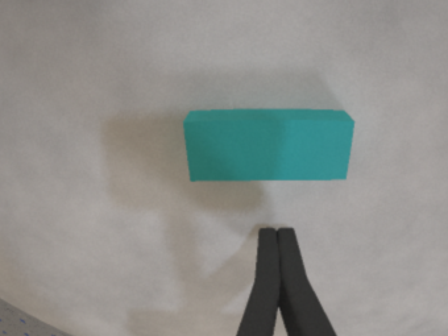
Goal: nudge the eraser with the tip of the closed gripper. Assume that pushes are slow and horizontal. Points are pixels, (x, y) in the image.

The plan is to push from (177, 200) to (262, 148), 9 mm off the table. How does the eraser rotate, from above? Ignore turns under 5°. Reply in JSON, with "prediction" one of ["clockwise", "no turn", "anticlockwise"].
{"prediction": "clockwise"}
